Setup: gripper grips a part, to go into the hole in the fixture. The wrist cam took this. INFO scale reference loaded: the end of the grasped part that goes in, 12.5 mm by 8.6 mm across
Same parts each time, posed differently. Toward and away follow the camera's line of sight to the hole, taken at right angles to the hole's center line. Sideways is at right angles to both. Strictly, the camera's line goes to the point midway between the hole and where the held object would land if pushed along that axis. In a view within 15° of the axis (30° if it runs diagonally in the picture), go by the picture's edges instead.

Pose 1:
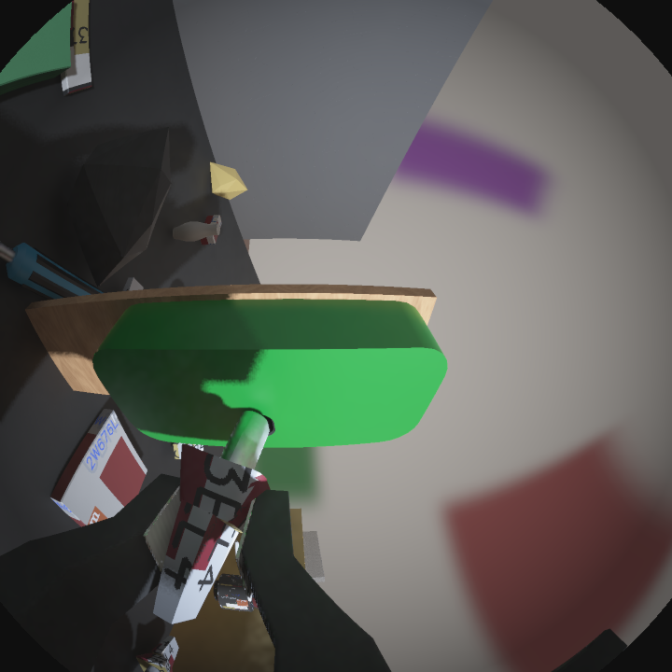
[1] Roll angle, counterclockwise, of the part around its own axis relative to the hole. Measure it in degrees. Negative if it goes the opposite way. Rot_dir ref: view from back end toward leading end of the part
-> 0.0
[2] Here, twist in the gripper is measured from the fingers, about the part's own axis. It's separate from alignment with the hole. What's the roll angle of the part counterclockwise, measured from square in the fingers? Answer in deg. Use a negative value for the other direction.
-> -0.1
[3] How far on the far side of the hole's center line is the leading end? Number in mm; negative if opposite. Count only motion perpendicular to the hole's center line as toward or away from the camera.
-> -4.4

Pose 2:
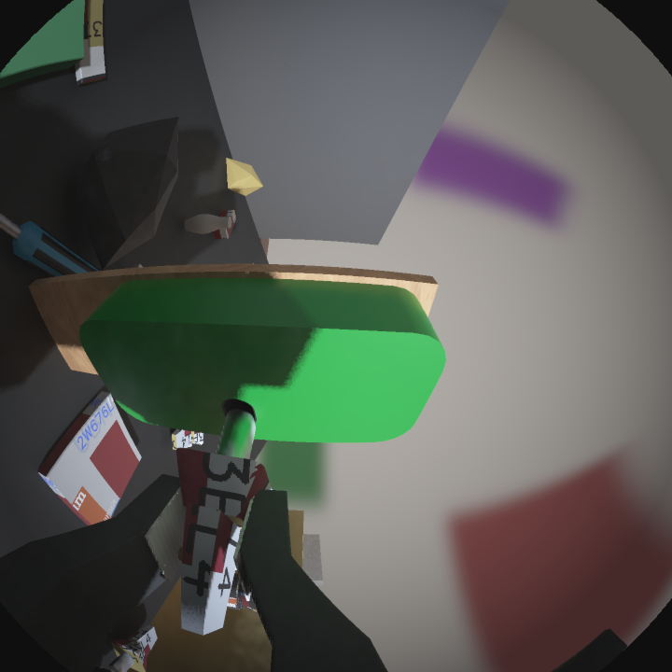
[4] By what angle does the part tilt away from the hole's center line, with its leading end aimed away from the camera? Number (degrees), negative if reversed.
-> 1.2
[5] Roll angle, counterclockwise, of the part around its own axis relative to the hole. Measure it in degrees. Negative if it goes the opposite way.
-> 0.0
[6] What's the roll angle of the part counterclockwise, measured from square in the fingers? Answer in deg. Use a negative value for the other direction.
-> -0.1
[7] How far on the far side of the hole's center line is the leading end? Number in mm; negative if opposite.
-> 3.2

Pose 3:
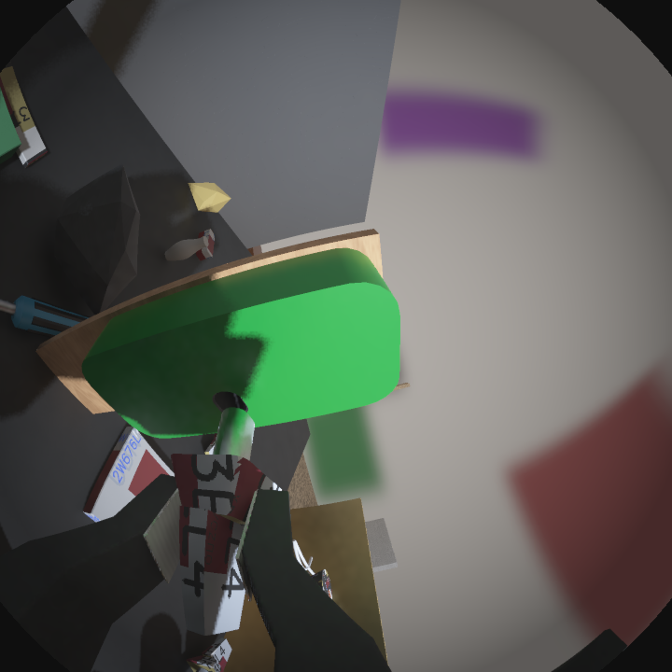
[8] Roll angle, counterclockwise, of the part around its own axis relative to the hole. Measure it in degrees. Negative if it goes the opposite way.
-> 1.0
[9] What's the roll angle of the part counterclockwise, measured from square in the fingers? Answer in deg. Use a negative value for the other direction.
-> 15.5
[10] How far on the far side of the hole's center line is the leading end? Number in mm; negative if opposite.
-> -2.3

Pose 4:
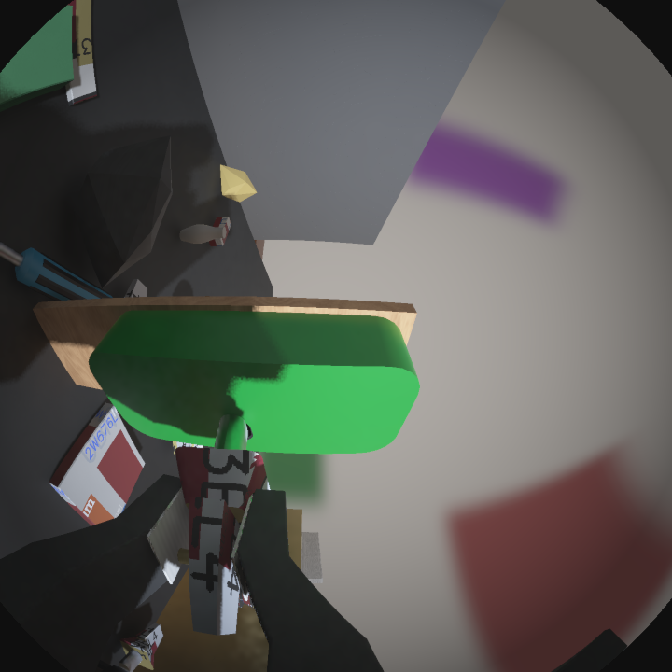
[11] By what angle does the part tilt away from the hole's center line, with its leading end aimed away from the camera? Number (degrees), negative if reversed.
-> 10.6
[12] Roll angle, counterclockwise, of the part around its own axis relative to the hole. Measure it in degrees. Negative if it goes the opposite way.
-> 0.0
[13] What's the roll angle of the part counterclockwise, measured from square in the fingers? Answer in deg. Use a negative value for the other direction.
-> 0.4
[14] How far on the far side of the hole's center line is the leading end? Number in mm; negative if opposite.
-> -4.5

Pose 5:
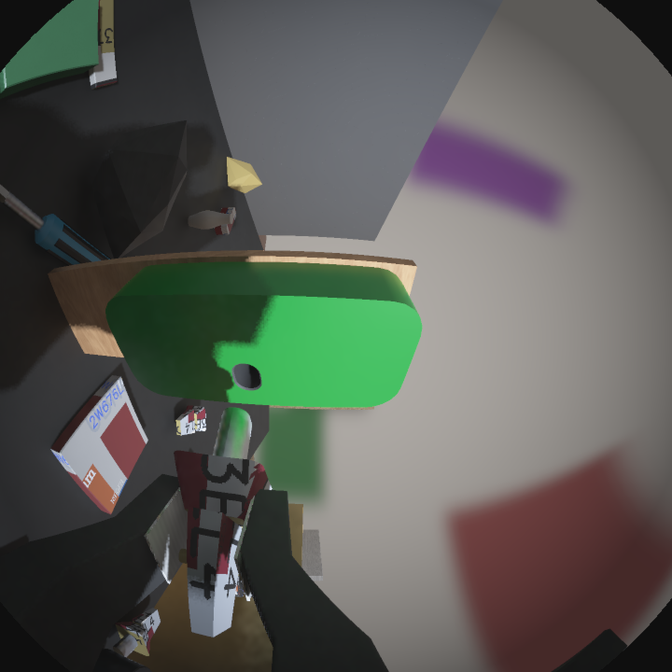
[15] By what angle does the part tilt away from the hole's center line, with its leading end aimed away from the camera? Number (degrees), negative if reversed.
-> 0.0
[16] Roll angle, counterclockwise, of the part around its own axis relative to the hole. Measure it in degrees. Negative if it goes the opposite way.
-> 0.0
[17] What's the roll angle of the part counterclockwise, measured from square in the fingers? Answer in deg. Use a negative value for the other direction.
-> 0.0
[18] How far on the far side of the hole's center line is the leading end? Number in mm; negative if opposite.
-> 0.0
